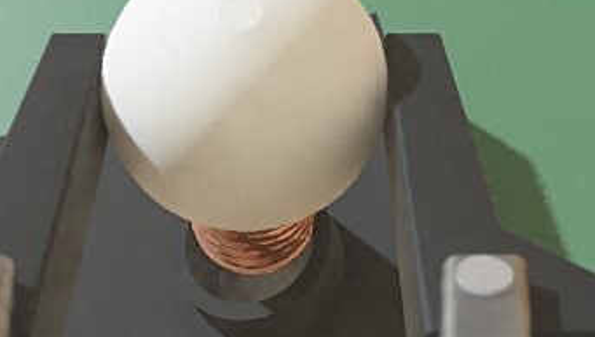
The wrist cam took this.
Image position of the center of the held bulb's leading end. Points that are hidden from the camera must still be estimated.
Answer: [253, 219]
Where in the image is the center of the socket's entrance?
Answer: [248, 239]
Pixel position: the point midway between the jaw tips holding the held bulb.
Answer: [246, 77]
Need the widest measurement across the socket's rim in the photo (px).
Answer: 134
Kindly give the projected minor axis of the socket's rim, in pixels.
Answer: 118
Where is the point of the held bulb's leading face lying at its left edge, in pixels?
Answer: [196, 219]
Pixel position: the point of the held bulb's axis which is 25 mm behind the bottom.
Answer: [248, 135]
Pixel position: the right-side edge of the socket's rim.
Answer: [313, 233]
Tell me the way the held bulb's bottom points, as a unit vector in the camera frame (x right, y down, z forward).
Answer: [0.00, 0.49, 0.87]
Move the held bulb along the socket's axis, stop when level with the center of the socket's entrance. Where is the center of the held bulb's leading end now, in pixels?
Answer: [258, 227]
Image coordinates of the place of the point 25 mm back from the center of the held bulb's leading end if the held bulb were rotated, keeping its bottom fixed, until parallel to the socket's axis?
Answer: [201, 138]
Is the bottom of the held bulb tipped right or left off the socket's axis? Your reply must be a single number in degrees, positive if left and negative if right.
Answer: 13
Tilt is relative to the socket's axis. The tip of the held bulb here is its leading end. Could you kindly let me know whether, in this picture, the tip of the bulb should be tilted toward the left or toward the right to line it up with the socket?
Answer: The tip should be tilted toward the right.
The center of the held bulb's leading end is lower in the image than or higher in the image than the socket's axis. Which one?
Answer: Higher
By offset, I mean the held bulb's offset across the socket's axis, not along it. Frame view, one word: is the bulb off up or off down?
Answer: up
